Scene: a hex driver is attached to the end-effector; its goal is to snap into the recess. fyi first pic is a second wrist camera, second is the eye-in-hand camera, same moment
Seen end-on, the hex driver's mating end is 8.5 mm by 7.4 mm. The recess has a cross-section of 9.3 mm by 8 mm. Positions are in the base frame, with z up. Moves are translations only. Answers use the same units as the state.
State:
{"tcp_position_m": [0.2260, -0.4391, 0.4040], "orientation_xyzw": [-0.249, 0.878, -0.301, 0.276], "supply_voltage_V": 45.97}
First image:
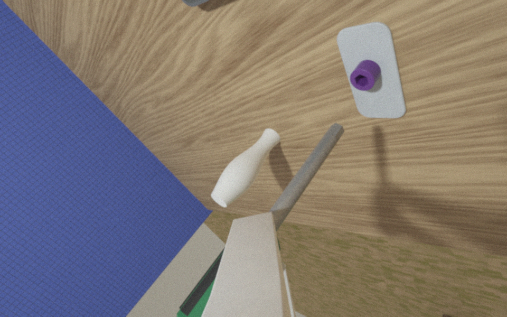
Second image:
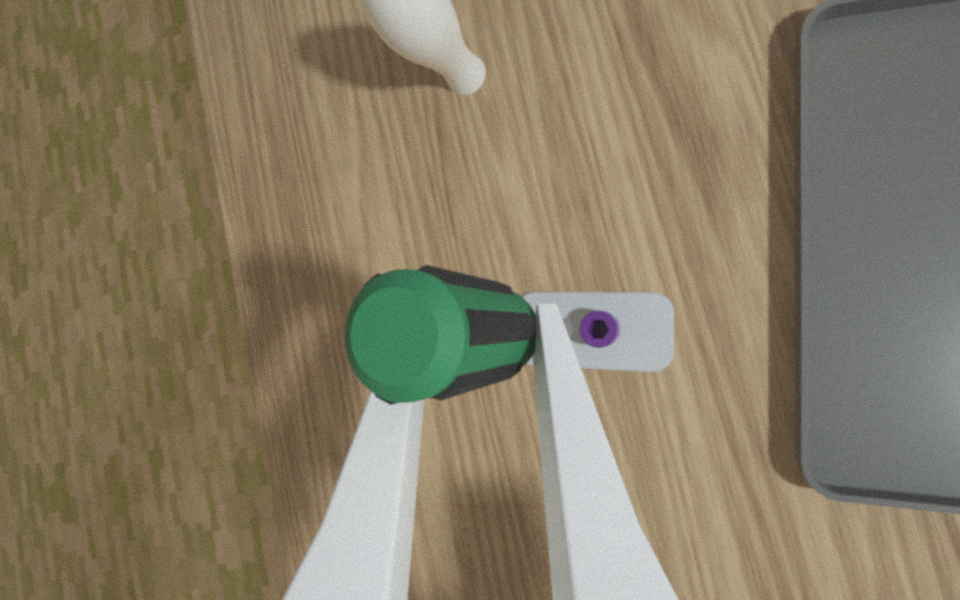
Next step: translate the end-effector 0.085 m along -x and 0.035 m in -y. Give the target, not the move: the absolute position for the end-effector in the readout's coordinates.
[0.1410, -0.4741, 0.4040]
